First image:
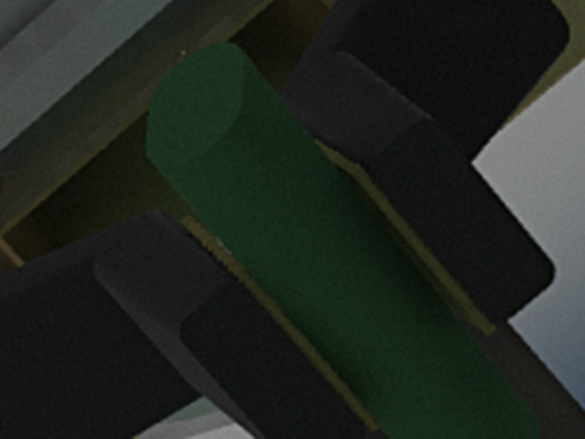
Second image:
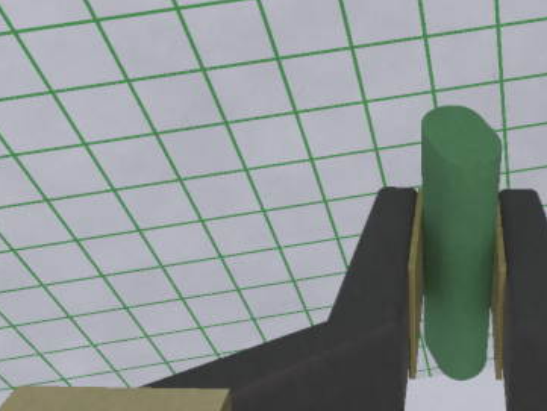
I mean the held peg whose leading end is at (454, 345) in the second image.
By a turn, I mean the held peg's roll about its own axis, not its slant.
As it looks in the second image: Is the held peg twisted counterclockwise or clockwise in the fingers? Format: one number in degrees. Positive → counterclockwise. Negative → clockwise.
+30
